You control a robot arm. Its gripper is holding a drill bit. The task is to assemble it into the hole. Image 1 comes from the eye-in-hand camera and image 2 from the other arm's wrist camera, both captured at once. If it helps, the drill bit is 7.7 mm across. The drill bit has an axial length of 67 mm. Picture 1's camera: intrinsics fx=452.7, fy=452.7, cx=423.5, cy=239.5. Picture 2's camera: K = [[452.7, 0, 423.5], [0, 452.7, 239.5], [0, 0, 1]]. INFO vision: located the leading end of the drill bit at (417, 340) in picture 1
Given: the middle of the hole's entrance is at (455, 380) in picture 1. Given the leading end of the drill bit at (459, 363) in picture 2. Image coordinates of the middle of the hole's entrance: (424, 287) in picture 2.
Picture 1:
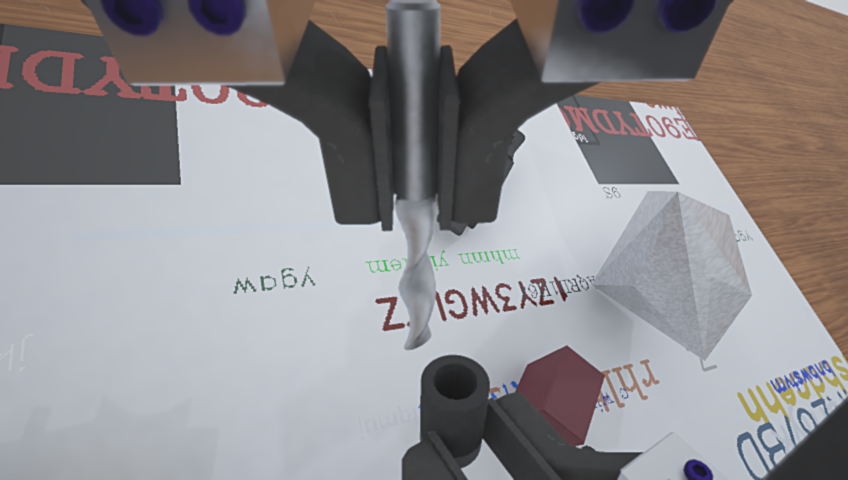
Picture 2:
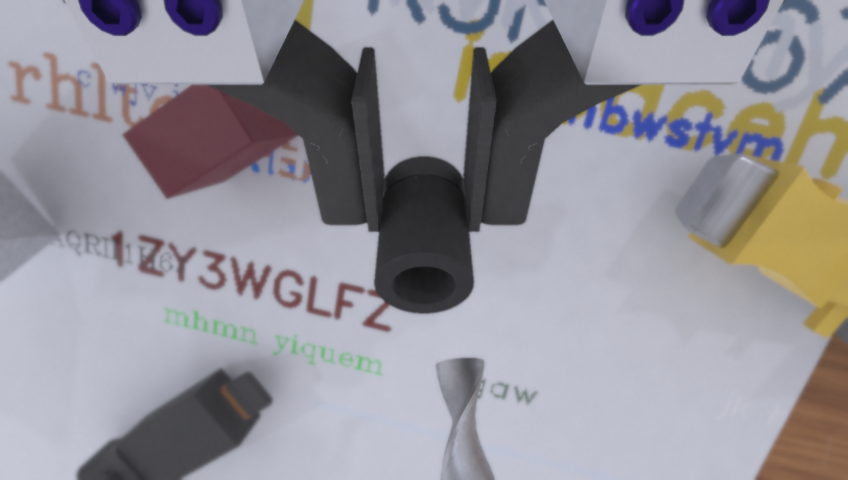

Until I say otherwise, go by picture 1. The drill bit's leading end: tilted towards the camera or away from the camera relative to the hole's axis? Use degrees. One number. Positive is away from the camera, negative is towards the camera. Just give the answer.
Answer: 0
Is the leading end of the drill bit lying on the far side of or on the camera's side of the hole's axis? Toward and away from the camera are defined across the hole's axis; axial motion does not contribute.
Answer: Far side
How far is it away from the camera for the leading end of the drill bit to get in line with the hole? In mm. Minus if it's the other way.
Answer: -3.0
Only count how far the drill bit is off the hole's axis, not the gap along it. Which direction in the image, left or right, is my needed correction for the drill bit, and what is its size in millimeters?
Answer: Right, 8.8 mm
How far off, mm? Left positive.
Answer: 8.8 mm
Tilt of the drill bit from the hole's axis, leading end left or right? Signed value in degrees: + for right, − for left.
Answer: 1
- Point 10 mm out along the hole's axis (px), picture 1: (457, 350)
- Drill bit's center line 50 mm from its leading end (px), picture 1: (414, 121)
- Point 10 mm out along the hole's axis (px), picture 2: (424, 343)
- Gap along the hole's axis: 9.1 mm
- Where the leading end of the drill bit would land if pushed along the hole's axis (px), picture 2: (456, 313)
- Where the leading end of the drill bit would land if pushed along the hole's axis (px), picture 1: (417, 367)
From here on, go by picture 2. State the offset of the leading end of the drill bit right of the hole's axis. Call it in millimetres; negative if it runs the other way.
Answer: 5.2
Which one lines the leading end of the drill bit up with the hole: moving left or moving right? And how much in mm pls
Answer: Left, 5.2 mm
